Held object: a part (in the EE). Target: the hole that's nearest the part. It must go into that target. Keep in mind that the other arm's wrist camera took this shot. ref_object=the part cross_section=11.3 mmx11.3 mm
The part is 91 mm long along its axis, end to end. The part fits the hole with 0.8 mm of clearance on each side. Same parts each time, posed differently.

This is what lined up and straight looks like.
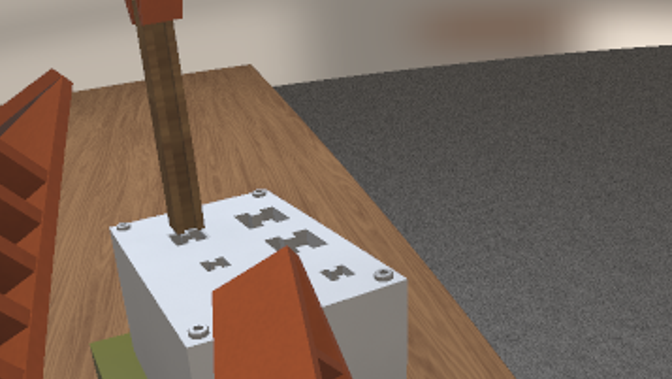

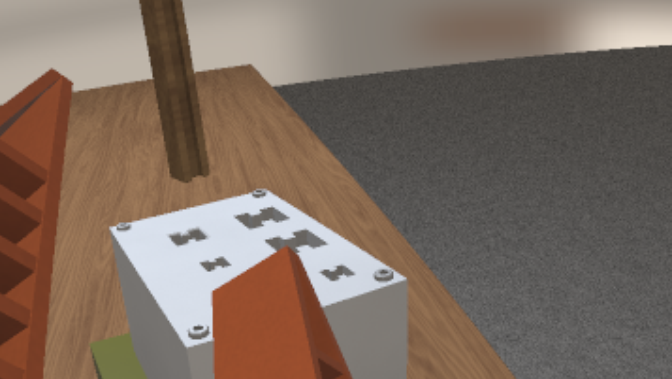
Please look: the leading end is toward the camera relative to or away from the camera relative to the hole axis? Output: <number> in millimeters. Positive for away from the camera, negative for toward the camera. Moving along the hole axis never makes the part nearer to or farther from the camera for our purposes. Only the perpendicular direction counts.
+1.0
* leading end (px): (190, 176)

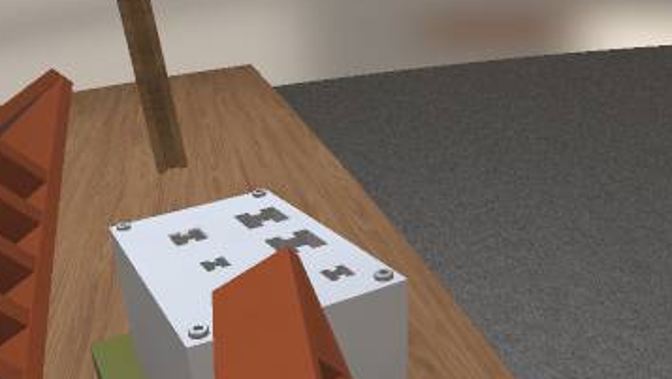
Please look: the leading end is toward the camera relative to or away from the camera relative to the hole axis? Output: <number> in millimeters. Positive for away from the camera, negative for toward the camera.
-2.2
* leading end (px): (171, 166)

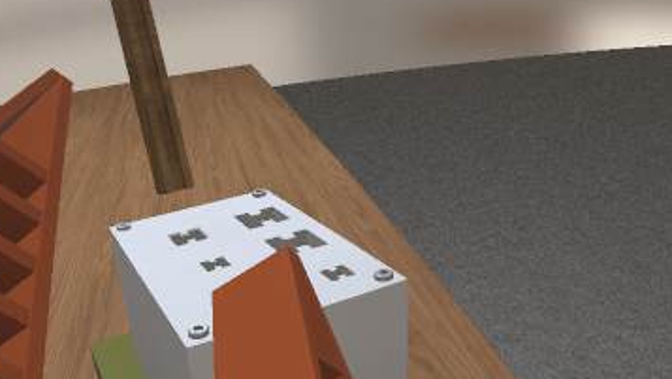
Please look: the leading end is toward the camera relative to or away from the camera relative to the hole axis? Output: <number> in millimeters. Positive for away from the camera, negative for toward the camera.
-0.5
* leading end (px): (175, 191)

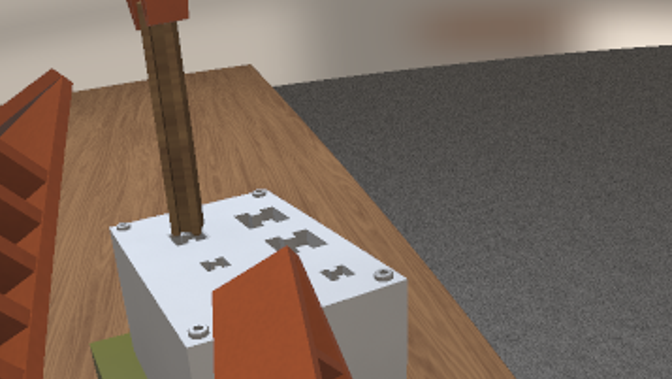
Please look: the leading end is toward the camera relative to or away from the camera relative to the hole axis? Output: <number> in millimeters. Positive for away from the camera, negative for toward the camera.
+0.2
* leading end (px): (188, 230)

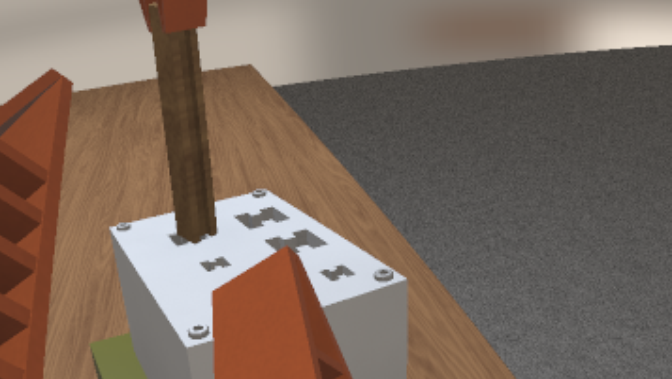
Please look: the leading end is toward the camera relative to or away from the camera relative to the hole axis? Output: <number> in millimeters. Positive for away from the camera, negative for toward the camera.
-2.9
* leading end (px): (197, 235)

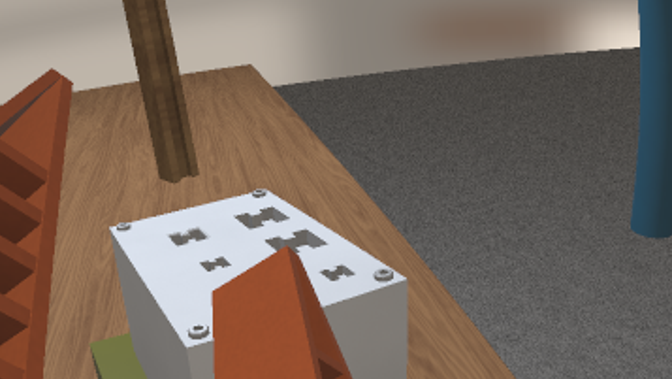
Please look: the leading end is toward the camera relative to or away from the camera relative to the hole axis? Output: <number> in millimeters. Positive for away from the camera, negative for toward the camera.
-2.0
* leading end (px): (179, 177)
